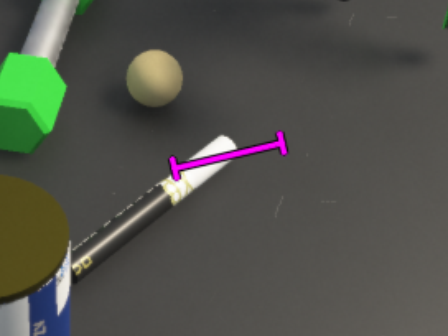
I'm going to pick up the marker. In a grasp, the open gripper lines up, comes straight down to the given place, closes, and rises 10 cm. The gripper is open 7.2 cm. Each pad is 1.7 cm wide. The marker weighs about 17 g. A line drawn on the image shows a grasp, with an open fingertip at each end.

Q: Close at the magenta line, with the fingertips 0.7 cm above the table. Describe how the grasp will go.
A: A finger hits the marker on the way in.
